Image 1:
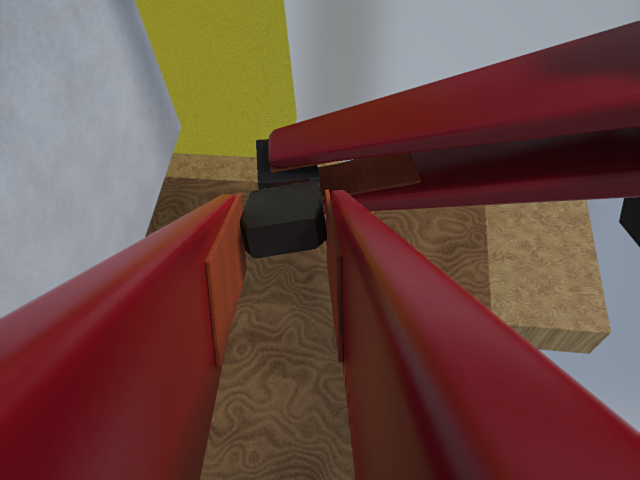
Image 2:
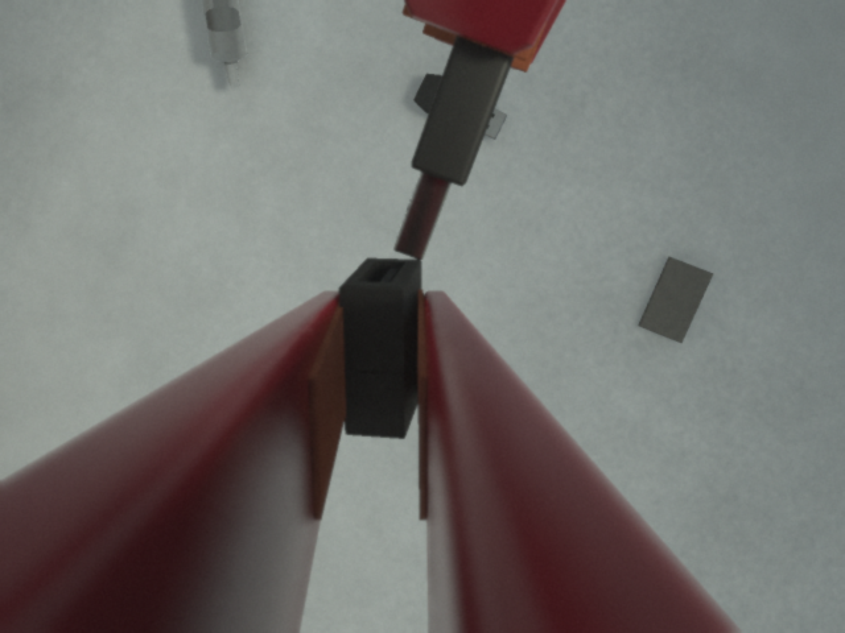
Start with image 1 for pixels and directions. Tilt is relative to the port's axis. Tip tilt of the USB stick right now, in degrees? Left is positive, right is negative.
-2.9°
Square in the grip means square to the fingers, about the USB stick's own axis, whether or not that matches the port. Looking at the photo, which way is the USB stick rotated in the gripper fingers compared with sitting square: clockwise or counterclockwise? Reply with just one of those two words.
counterclockwise
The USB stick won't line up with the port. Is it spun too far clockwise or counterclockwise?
It's spun 7.5° too far counterclockwise.
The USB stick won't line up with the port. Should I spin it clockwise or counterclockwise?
Spin it 7.5° clockwise.
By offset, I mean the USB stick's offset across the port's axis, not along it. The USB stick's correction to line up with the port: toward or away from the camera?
Away
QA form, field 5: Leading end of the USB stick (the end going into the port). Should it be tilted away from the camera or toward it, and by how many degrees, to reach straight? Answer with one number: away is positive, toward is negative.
-20.4°
